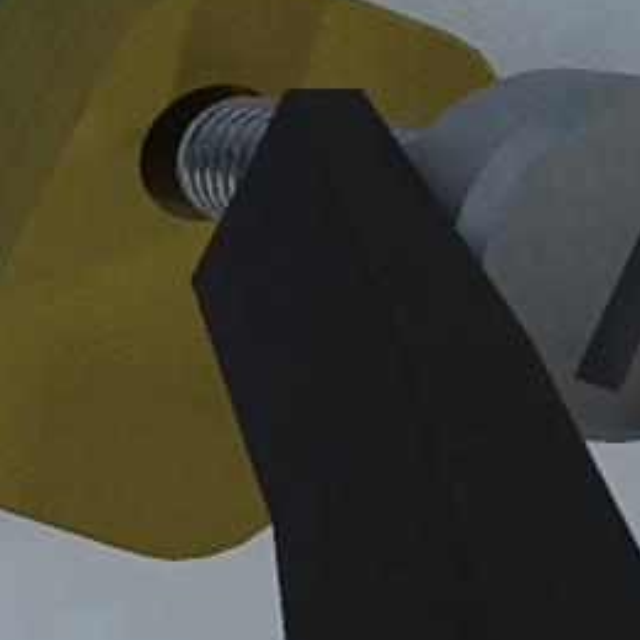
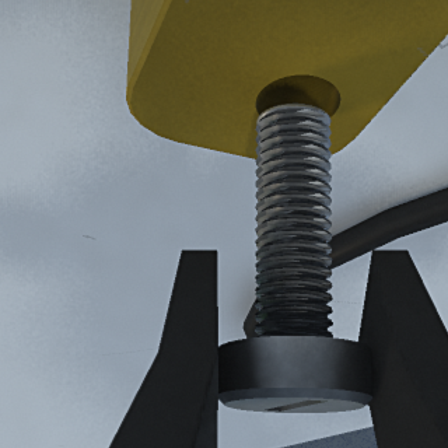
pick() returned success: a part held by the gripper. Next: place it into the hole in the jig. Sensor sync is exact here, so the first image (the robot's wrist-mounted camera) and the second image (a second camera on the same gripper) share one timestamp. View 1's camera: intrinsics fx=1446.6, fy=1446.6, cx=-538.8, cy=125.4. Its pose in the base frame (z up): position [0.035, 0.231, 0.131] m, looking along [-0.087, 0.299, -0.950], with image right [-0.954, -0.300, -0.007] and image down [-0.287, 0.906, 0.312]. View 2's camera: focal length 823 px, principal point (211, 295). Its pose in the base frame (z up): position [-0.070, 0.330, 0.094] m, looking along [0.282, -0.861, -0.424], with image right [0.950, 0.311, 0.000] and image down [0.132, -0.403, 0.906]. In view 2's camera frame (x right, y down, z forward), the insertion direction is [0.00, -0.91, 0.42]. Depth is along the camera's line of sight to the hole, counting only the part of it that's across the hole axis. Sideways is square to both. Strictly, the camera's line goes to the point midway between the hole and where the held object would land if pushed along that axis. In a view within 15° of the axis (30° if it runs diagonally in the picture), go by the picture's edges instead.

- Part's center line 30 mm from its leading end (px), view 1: (530, 235)
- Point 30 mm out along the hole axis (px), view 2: (309, 307)
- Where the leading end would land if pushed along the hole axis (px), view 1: (222, 148)
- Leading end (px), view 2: (293, 119)
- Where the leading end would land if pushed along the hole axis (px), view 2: (292, 105)
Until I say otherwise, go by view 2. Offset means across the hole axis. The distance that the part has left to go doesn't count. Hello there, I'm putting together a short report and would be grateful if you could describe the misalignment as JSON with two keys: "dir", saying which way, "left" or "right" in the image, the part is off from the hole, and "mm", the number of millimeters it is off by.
{"dir": "left", "mm": 0.7}
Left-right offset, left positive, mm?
0.7 mm
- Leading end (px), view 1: (237, 158)
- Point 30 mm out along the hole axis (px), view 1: (463, 323)
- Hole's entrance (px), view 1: (213, 153)
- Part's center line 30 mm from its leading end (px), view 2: (293, 341)
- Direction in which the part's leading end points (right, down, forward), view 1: [-0.01, -0.12, 0.99]
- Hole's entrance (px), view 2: (297, 103)
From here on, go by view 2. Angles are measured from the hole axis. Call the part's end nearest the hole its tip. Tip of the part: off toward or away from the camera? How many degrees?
Toward, 11°
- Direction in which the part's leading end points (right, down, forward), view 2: [0.02, -0.97, 0.24]
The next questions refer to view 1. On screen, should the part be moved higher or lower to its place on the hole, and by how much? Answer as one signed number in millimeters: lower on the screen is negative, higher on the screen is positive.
-0.7 mm
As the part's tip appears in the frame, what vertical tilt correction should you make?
Tip tilted up
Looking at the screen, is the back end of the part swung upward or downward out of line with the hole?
upward
